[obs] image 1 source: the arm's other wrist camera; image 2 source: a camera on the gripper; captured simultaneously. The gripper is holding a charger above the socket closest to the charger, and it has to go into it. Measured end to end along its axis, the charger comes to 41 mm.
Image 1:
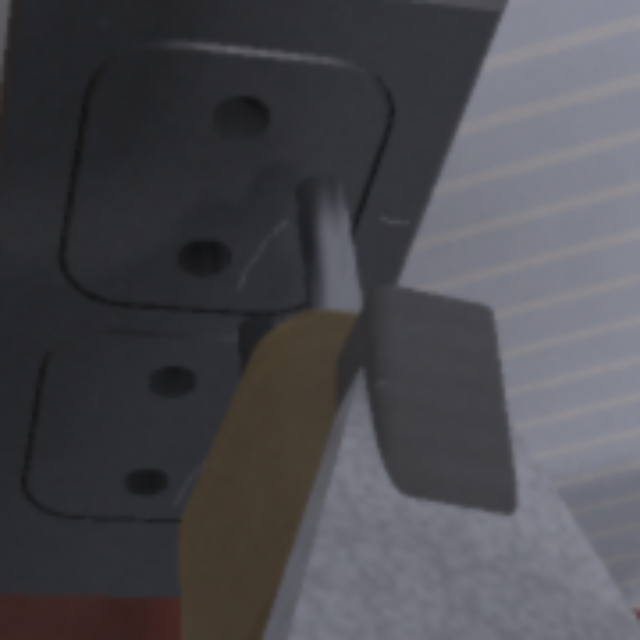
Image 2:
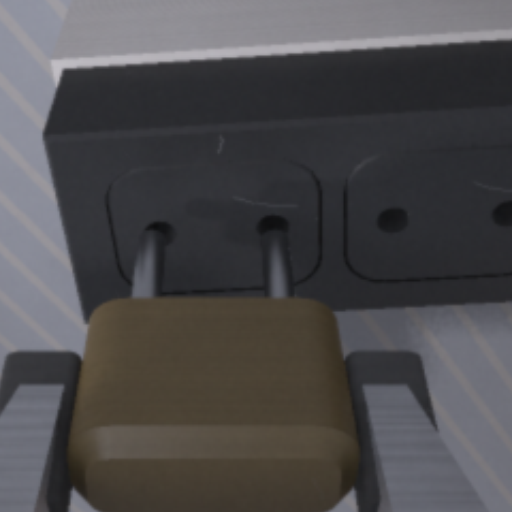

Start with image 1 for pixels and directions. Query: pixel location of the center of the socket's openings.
[221, 191]
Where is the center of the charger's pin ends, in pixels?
[287, 260]
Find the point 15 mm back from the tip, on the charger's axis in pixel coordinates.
[302, 397]
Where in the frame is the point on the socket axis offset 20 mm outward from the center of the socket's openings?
[232, 362]
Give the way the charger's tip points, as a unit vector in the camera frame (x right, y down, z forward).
[-0.10, -0.63, 0.77]
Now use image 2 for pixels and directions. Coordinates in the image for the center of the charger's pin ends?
[213, 238]
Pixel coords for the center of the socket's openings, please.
[216, 230]
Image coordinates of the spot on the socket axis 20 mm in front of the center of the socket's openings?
[216, 322]
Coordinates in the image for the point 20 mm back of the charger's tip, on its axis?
[213, 339]
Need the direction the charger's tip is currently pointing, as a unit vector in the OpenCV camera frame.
[0.00, -0.52, 0.85]
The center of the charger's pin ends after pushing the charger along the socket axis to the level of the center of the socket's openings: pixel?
[213, 204]
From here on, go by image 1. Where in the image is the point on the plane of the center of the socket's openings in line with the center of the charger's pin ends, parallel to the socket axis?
[280, 196]
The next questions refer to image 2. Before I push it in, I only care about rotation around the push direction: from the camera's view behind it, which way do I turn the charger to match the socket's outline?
Counterclockwise
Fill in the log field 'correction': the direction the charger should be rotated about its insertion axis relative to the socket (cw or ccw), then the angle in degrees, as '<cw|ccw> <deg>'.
ccw 4
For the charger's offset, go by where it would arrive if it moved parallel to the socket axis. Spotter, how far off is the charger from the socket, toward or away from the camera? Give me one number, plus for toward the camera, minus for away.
+5.7 mm
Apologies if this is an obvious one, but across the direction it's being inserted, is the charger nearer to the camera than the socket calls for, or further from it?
nearer
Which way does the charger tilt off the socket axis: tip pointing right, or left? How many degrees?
0 degrees
